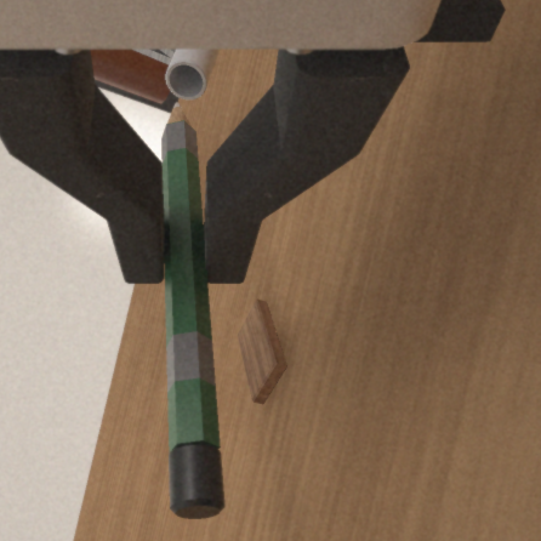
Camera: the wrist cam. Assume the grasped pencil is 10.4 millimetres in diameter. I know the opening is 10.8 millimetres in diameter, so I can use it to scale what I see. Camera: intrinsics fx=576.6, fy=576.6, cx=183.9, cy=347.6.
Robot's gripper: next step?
Tilt the grasped pencil's tail end 15 degrees left and 6 degrees away from the camera, pivoting on its leading end. Then guide it straight in.

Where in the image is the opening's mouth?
[186, 81]

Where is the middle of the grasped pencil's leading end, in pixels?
[177, 103]

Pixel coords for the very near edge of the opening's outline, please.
[191, 66]

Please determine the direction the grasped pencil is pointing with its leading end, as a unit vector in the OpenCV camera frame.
[-0.04, -0.84, 0.53]

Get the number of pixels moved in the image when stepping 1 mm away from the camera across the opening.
2.8

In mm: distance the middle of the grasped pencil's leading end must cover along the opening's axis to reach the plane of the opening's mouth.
11.4 mm

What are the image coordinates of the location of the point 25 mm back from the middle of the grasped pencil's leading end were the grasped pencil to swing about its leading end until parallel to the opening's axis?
[155, 158]

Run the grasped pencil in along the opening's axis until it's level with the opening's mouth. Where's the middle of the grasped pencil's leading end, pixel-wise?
[186, 81]
